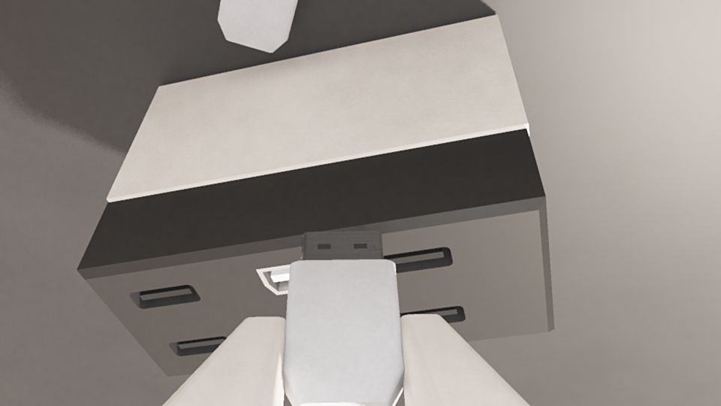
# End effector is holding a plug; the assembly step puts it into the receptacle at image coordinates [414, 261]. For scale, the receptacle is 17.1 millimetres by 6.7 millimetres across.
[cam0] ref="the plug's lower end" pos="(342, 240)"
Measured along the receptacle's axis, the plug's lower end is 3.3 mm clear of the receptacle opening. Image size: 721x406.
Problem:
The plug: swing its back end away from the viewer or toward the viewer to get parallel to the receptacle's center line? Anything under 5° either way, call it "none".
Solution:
none
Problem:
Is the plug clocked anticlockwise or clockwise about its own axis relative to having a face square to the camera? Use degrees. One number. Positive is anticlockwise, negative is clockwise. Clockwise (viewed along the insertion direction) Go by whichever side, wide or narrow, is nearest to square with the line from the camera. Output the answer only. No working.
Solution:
0
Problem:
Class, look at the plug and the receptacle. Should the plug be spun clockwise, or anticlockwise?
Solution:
anticlockwise
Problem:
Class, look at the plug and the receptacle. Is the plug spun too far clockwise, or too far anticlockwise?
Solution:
clockwise
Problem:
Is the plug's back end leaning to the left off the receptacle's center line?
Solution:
No
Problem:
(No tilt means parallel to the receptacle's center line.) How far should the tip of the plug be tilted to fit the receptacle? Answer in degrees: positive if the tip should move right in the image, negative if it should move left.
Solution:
+3°
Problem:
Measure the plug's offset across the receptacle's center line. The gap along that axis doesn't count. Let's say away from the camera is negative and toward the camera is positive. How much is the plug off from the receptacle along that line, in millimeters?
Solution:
+10.1 mm
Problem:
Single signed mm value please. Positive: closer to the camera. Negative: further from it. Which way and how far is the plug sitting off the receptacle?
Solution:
10.1
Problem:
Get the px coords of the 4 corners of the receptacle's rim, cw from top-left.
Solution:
(374, 257), (449, 246), (453, 265), (380, 275)
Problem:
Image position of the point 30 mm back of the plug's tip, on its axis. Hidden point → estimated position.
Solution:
(343, 363)
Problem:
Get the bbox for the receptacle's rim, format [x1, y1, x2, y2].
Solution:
[374, 246, 453, 275]
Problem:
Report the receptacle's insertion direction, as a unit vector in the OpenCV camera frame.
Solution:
[0.03, -0.69, 0.73]
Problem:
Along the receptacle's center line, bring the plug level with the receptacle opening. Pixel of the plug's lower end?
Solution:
(343, 229)
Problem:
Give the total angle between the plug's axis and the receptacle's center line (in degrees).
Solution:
3°
